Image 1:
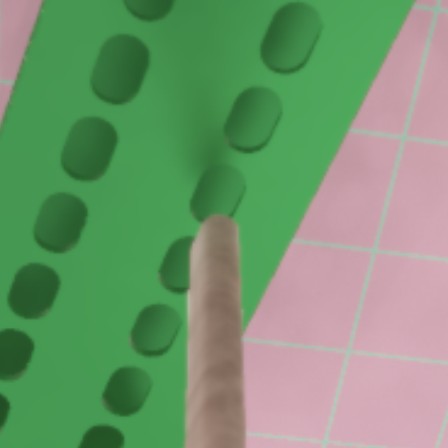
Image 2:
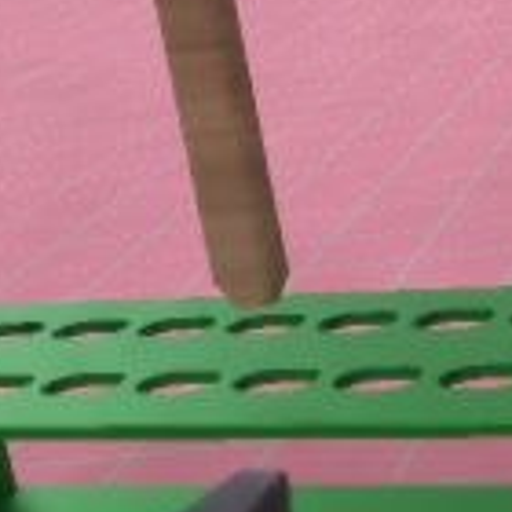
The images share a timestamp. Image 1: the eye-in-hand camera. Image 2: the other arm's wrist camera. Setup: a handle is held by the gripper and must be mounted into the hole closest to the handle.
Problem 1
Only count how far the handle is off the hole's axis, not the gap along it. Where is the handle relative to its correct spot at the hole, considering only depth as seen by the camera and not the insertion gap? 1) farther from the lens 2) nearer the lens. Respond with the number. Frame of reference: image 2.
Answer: 1

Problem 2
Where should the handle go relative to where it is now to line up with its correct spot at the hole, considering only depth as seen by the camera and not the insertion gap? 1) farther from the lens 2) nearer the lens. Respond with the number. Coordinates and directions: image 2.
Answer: 2

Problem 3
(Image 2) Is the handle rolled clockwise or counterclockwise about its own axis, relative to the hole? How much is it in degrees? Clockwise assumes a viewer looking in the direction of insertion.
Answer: 0°

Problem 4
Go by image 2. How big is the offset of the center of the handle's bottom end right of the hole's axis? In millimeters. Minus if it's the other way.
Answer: 0
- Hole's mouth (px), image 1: [217, 195]
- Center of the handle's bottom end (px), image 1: [214, 230]
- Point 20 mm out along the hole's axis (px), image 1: [218, 252]
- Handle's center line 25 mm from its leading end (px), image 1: [214, 309]
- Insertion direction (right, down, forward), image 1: [-0.04, -0.58, 0.81]
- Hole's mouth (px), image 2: [275, 379]
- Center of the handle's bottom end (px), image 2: [256, 303]
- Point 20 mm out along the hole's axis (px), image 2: [248, 249]
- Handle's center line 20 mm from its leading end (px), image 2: [229, 170]
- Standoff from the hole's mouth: 12 mm
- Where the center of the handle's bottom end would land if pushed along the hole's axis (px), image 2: [272, 378]
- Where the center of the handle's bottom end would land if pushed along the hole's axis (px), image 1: [214, 198]

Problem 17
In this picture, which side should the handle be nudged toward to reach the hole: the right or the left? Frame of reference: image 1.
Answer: It should be nudged toward the right.
